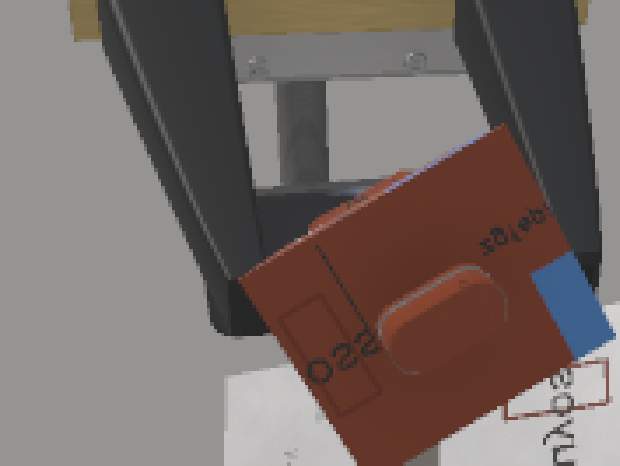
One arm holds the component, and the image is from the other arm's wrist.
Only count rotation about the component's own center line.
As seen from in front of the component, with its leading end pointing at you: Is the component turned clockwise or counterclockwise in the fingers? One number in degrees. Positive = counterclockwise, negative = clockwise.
27
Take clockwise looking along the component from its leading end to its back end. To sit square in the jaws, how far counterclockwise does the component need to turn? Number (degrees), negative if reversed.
-27
